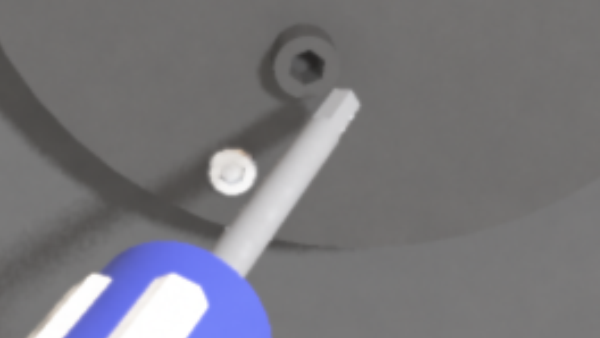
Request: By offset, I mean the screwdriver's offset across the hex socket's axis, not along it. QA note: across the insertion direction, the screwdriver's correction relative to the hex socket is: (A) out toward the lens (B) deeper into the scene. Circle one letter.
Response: A
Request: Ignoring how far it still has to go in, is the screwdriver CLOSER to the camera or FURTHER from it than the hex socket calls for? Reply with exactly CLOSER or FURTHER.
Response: FURTHER
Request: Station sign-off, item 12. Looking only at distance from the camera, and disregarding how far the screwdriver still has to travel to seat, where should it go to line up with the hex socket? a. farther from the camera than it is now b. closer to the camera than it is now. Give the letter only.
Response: b
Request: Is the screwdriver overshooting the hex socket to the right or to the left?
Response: right
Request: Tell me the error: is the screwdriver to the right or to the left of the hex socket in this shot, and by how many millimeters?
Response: To the right, 3 millimeters
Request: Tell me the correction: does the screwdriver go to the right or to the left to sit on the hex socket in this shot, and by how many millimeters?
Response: To the left, 3 millimeters
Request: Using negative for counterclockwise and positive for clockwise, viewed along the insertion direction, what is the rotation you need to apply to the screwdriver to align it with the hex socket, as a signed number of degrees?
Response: -19°
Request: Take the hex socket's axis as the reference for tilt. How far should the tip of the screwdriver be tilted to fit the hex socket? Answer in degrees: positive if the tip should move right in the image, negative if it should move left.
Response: -21°
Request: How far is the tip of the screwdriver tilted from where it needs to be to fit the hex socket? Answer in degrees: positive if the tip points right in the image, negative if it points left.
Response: +21°
